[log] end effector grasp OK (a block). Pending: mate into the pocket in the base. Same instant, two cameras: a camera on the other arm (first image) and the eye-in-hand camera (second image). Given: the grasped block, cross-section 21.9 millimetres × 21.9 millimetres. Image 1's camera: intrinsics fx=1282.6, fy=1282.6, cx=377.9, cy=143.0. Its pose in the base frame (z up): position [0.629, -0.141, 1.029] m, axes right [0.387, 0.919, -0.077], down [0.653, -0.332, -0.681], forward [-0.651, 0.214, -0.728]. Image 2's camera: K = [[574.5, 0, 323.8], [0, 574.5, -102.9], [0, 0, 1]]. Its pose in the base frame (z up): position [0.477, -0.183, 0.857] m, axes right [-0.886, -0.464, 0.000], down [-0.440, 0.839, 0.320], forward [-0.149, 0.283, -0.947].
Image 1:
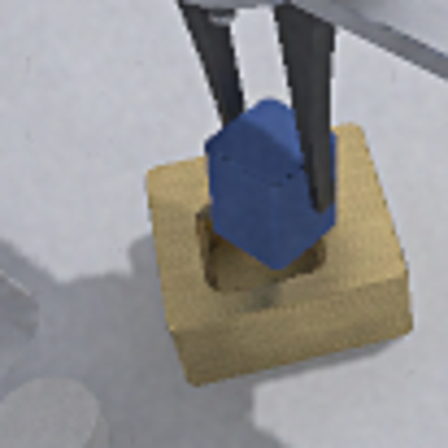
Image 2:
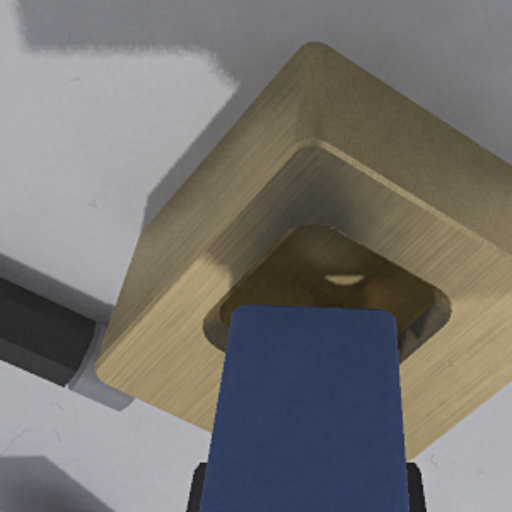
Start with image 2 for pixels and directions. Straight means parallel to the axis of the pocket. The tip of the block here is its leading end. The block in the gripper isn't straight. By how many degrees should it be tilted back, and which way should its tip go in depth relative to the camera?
6°, tip away from the camera
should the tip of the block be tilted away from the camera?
yes
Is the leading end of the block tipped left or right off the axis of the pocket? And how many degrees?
right, 2°
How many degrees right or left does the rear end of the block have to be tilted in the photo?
2° right.
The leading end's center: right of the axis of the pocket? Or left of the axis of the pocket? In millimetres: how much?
left, 1.7 mm
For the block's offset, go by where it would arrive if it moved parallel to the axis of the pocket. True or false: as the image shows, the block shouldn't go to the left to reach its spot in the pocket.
True
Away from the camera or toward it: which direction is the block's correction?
Toward the camera.
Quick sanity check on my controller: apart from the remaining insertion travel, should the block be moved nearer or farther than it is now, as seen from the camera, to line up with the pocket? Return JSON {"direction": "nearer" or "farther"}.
{"direction": "nearer"}
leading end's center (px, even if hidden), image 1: (275, 224)
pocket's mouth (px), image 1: (259, 236)
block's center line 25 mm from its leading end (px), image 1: (271, 146)
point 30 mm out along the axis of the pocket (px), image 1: (239, 149)
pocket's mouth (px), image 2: (326, 319)
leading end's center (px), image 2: (314, 351)
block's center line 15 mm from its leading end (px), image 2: (307, 498)
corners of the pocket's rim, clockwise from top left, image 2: (308, 227), (448, 307), (342, 400), (206, 331)
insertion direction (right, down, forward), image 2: [0.00, -0.32, 0.95]
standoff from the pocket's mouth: 1.6 mm
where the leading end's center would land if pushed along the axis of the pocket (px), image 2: (314, 339)
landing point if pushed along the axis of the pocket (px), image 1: (276, 229)
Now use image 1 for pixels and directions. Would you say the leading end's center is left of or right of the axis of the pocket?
right
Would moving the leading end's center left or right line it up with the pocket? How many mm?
left, 4.2 mm
